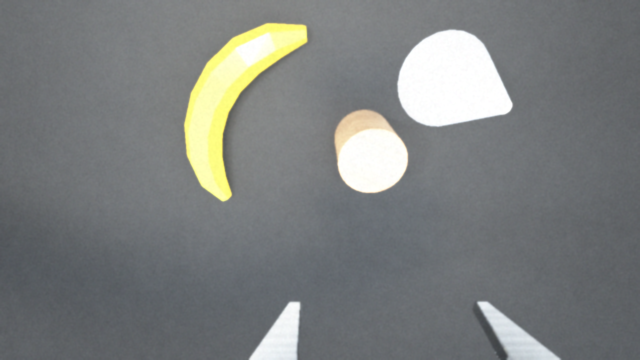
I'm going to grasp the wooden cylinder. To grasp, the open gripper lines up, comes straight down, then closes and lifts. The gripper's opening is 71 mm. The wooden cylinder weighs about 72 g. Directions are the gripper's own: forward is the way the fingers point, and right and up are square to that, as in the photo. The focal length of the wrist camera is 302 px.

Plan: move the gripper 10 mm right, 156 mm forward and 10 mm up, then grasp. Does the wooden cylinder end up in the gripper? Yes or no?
Yes

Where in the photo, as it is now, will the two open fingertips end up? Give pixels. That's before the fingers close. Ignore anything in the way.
(321, 148) and (403, 148)

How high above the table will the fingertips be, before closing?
24 mm

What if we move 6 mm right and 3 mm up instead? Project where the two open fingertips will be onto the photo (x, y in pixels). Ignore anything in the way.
(317, 301) and (490, 300)

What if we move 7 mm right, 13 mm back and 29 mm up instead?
(320, 276) and (534, 275)

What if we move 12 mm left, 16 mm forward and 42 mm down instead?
(282, 338) and (418, 337)

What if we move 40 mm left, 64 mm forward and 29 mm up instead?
(233, 175) and (361, 175)
